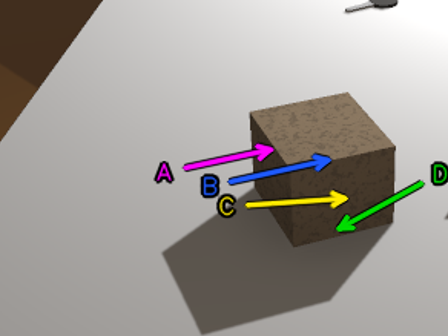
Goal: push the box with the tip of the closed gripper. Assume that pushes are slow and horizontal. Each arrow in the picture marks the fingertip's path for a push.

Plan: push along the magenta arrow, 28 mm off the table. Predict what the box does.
It slides, and turns clockwise by about 15° (seen from above).
